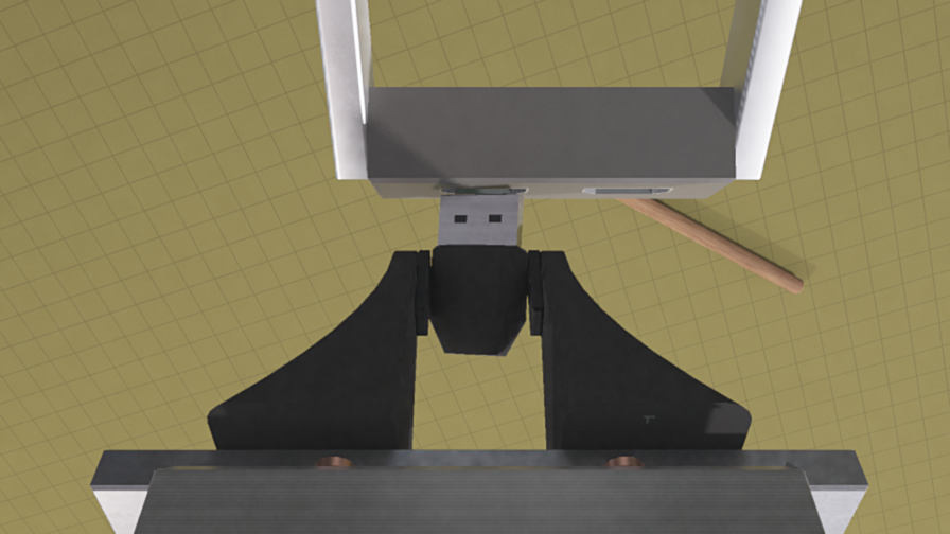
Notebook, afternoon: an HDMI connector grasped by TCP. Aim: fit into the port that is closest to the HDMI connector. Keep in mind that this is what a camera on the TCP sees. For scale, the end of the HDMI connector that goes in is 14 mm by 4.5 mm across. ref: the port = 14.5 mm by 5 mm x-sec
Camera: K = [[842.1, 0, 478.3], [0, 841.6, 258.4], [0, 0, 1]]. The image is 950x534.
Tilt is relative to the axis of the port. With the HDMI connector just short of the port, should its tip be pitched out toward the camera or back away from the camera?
Out toward the camera
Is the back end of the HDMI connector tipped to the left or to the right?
left
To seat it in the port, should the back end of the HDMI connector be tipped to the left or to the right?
right
